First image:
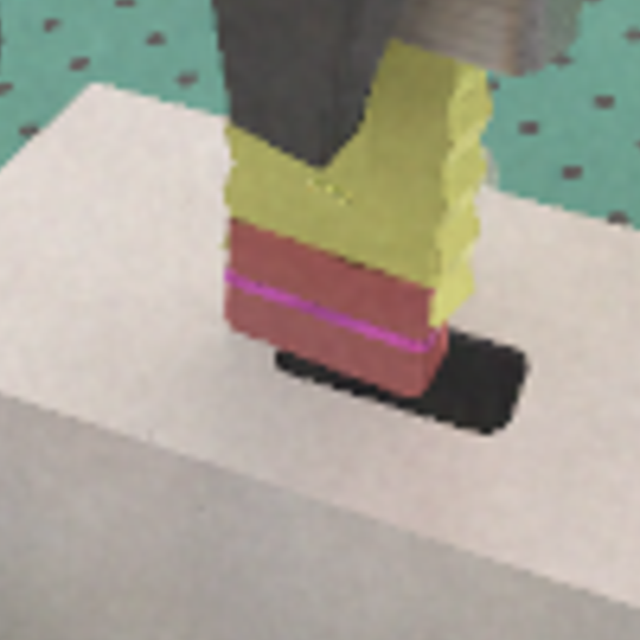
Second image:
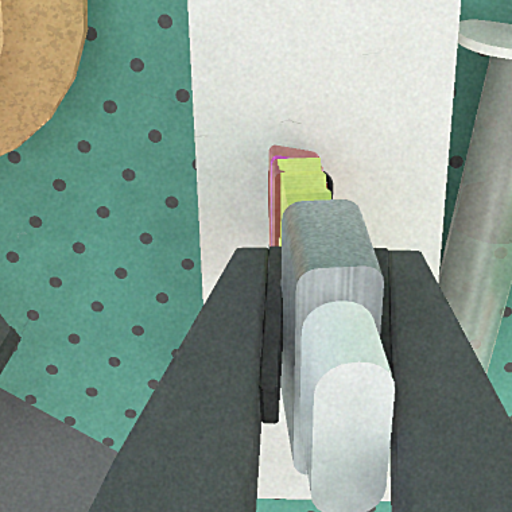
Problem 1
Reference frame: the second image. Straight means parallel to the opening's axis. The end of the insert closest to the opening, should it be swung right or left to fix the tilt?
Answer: It should be swung right.
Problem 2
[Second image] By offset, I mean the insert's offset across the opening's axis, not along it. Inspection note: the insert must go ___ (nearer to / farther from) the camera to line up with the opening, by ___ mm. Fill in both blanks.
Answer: Farther from, 4.9 mm
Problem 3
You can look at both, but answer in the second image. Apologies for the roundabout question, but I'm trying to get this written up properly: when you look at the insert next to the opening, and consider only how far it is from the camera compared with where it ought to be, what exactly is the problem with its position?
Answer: It's too close to the camera
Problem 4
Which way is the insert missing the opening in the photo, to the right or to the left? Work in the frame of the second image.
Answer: It's missing it to the left.
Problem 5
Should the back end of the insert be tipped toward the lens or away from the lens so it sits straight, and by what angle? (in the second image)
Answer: Toward the lens, 3°
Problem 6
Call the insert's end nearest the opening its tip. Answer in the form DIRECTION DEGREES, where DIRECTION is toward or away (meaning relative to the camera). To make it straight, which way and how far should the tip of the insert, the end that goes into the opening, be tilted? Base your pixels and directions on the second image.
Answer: away 3
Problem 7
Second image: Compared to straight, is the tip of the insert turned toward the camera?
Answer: Yes
